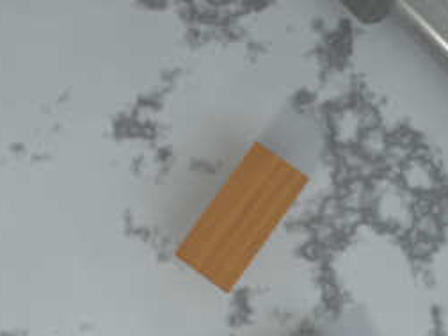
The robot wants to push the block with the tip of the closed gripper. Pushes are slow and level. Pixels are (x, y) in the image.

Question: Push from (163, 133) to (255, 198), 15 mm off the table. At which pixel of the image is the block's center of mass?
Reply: (240, 219)

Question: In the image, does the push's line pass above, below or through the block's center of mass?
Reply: Above it

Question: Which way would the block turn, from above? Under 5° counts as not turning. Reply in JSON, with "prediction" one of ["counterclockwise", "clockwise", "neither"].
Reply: {"prediction": "clockwise"}
